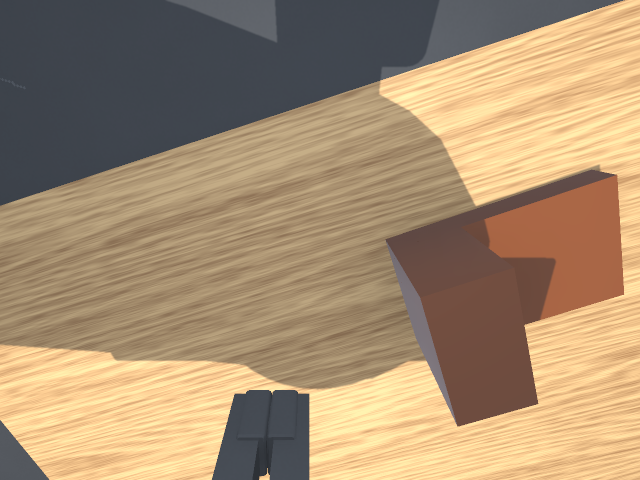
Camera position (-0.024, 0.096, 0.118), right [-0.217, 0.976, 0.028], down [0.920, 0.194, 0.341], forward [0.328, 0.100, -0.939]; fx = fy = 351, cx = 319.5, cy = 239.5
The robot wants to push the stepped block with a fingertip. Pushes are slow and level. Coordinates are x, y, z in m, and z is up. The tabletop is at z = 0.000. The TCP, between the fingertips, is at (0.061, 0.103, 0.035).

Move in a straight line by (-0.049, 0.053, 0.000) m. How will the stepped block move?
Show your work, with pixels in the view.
The push goes from (272, 408) to (496, 300).
In the view, it goes mostly right.
The center of mass is at (483, 291). Projected to the push's height, it's at (515, 323).
The push's line passes above the center of mass.
Pushing right, above the center of mass, turns it clockwise.
Answer: It slides, and turns clockwise by about 25° (seen from above).

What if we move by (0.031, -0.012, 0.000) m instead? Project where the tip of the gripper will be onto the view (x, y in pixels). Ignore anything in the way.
(219, 474)

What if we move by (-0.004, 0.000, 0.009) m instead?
(271, 424)

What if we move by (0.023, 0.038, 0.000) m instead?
(371, 476)
